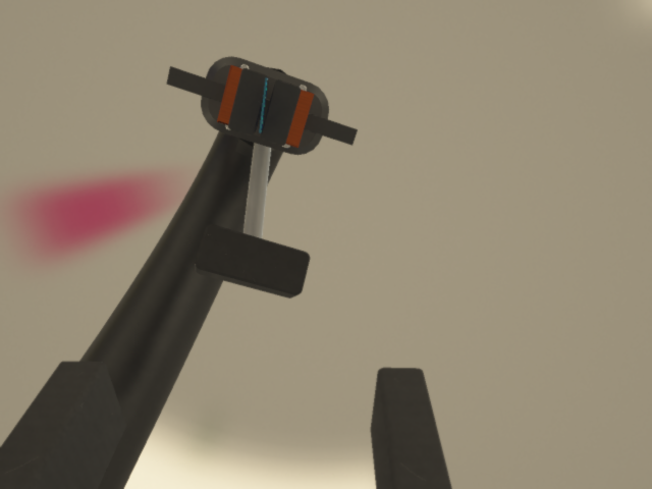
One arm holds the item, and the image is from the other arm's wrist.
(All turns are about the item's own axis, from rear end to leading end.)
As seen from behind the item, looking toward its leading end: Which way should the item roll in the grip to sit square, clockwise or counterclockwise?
counterclockwise
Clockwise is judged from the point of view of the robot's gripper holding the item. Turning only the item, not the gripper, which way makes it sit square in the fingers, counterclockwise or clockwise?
counterclockwise
